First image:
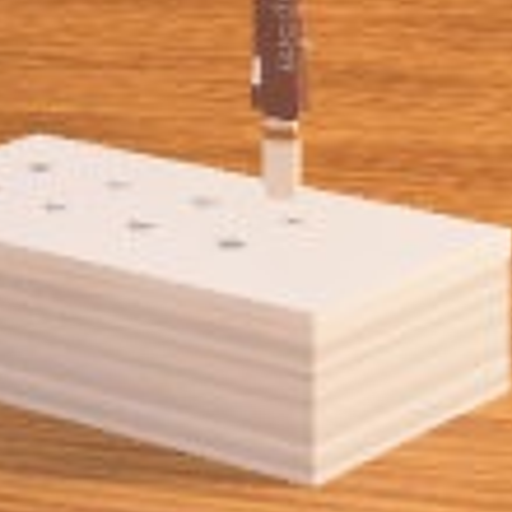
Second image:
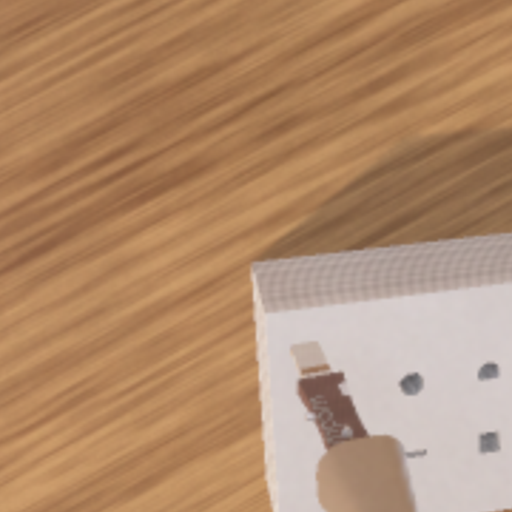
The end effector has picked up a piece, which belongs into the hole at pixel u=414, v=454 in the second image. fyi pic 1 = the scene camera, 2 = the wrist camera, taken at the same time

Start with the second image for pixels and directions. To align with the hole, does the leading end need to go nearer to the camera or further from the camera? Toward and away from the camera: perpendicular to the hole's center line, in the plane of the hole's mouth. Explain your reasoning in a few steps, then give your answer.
The second image: leading end at (303, 345), hole at (414, 454)
The first image: leading end at (282, 199), hole at (289, 220)
Let g be the gap along the axis, d the offset away from the second image's camera, and s the offset to the right in the second image
s ≈ -11.7 mm
In the second image it looks -24.6 mm out along the axis: 0.56 g + 0.83 d + 0.03 s = -24.6
In the first image it looks 2.8 mm out along the axis: 0.96 g + 0.27 d + 0.09 s = 2.8
Solving: g = 15.1 mm, d = -39.4 mm
Final answer: Further

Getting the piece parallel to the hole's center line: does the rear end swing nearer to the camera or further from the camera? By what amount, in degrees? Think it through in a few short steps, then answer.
If it were straight, the piece would be seen about 28° from end-on
It's seen about 34° from end-on
Its rear end leans 34 - 28 = 6° further from the camera, so its leading end points nearer to the camera
Final answer: 6° nearer

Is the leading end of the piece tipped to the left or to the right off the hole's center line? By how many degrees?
3° left
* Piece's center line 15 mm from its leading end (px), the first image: (279, 87)
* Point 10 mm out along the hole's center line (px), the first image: (289, 153)
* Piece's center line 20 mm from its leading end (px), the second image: (332, 409)
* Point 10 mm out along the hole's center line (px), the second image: (426, 482)
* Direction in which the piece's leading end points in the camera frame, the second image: [-0.34, -0.37, 0.87]
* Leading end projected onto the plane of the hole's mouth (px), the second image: (291, 309)
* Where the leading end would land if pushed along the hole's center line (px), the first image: (282, 306)

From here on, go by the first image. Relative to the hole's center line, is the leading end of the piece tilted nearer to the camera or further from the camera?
Nearer
